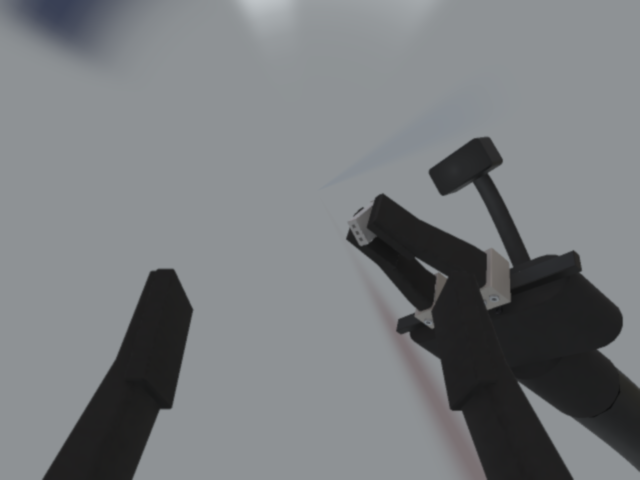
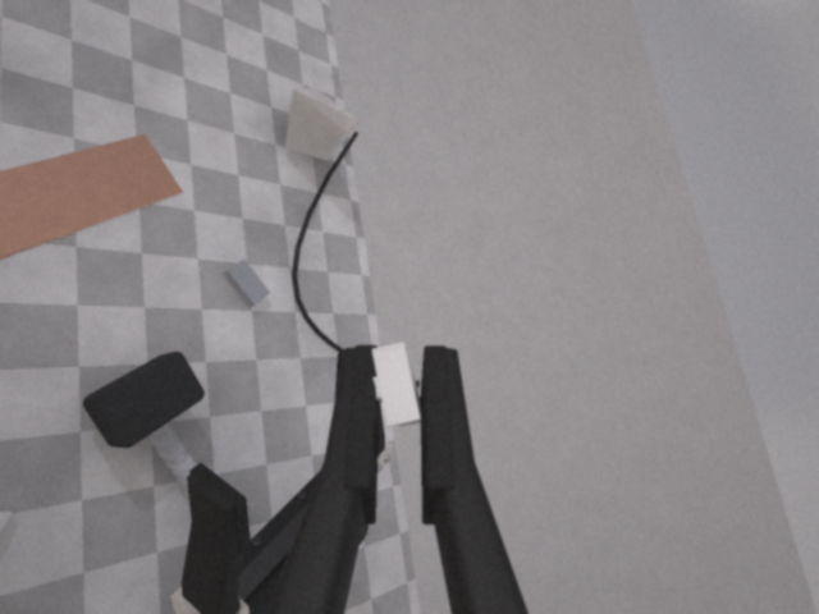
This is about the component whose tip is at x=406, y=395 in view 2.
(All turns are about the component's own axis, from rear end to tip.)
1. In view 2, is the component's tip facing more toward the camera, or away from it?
away
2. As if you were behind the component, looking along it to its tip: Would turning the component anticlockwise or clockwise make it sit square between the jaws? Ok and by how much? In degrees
12° clockwise
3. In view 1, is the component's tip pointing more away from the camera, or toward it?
toward
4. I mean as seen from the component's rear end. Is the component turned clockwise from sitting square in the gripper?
no
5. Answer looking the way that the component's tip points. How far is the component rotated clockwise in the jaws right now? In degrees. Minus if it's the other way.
-12
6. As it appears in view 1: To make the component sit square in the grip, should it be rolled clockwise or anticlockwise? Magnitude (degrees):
12° anticlockwise
